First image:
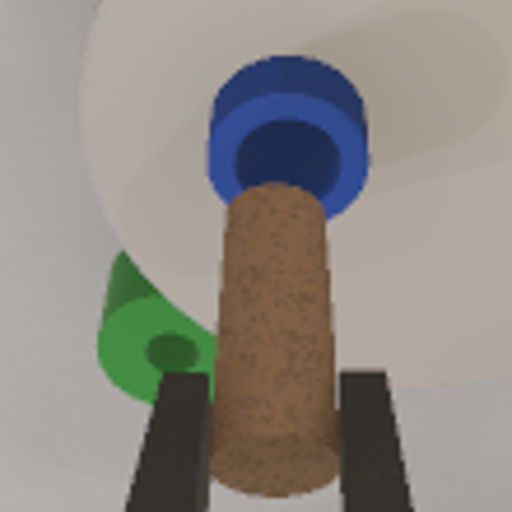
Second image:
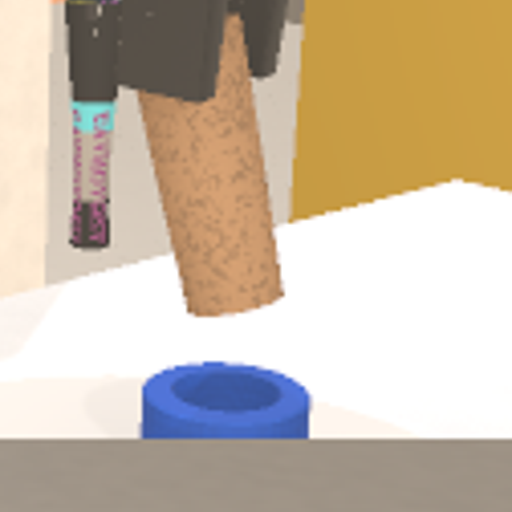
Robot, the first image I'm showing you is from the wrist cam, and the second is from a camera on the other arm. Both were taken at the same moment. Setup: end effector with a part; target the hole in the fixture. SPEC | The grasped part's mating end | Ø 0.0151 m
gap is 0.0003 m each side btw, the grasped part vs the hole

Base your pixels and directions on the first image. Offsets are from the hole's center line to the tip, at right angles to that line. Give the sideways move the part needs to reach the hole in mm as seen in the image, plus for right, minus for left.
+2 mm
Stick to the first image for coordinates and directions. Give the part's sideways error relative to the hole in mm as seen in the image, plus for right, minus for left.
-2 mm
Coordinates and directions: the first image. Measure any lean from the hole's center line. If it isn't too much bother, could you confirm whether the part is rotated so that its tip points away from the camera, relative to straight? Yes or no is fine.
No
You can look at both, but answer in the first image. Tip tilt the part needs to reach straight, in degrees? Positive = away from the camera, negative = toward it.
+15°
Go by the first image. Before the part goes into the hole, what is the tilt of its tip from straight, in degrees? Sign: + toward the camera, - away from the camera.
+15°
